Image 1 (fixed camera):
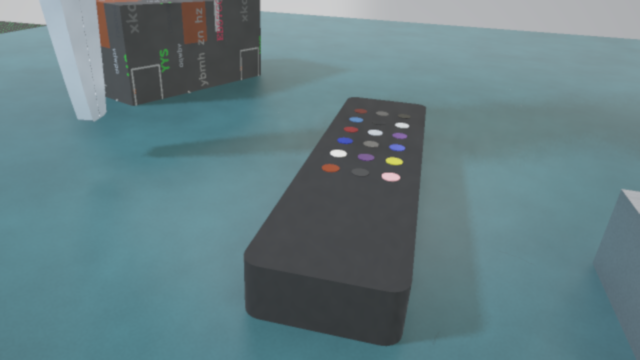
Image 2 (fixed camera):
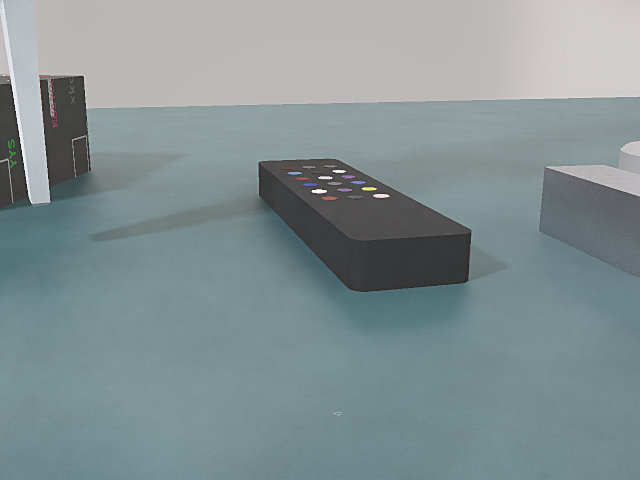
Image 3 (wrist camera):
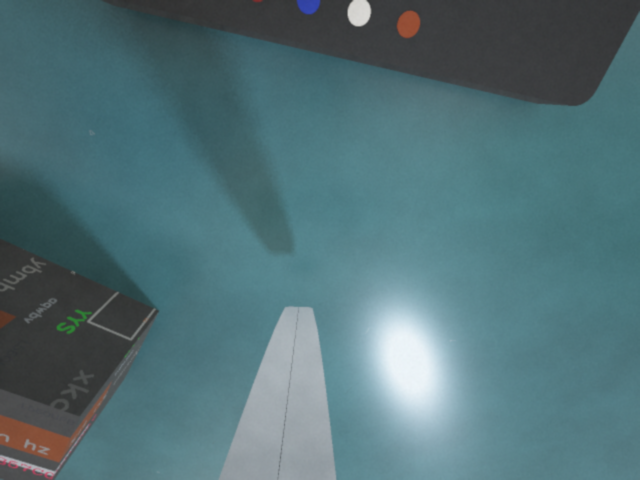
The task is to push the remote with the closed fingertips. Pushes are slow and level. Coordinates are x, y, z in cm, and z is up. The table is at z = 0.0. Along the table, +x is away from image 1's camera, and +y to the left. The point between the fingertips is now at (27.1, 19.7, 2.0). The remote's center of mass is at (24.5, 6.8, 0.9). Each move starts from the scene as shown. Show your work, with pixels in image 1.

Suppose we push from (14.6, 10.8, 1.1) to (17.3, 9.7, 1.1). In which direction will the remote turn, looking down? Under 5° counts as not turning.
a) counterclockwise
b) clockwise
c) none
Center of mass: (365, 173)
Path: (238, 336) to (289, 270)
Looking along the push, its line passes 0.1 cm right of the center of mass.
That leaves almost no lever to turn it.
Answer: c

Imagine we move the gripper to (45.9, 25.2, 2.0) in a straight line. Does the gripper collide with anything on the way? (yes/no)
Path of the gripper's tip: (93, 118) to (127, 44)
Height above the table: 2.0 cm to 2.0 cm
After 7.6 cm, a finger hits the box at (115, 4).
Answer: yes
